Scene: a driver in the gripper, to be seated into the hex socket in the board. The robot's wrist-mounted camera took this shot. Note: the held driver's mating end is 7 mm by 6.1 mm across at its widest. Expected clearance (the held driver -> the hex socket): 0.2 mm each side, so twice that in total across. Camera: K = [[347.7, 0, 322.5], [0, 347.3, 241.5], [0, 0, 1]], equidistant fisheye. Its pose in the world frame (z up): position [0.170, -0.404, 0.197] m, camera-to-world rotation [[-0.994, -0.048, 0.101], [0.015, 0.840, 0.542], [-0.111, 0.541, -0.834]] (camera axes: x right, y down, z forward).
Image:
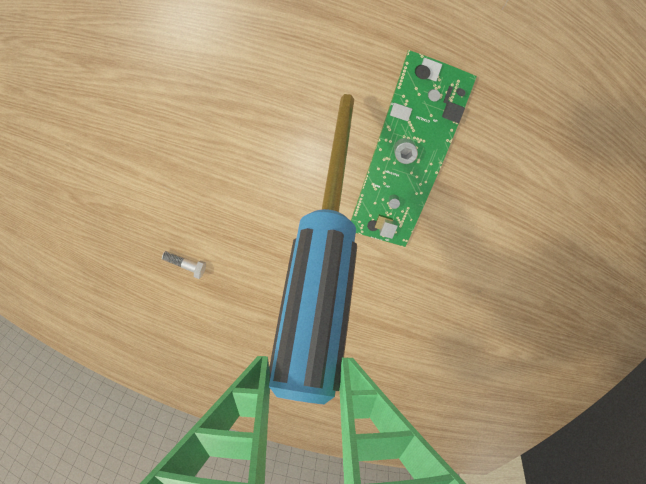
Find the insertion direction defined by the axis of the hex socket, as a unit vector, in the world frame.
[0.00, 0.00, -1.00]
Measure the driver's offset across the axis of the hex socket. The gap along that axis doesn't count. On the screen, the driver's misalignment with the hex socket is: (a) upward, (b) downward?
(a) upward
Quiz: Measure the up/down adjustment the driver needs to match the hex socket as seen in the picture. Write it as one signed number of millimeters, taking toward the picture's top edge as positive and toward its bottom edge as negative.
-29.7 mm
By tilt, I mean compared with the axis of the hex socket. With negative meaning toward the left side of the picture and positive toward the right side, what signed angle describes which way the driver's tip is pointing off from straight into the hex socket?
+3°
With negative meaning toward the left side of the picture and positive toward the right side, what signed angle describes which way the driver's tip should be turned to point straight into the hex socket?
-3°
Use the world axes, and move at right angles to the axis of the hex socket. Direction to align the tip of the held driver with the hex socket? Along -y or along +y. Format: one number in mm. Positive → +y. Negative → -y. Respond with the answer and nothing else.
30.2
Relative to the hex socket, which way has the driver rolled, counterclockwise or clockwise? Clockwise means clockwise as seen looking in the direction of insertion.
counterclockwise
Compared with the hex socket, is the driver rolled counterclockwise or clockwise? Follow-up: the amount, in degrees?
12° counterclockwise
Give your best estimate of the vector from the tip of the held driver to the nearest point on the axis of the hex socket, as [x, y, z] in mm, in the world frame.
[-32.4, 30.2, 0.0]
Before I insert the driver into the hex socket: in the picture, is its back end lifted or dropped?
Dropped
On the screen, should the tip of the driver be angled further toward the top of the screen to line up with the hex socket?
No
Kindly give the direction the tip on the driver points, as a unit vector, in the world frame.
[-0.06, -0.52, -0.86]
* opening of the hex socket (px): (406, 153)
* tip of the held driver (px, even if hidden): (347, 98)
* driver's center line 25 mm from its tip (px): (342, 132)
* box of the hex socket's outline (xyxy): [400, 147, 412, 159]
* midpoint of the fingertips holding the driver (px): (305, 369)
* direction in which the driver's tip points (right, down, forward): [0.14, -0.89, 0.43]
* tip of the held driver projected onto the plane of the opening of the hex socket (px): (348, 96)
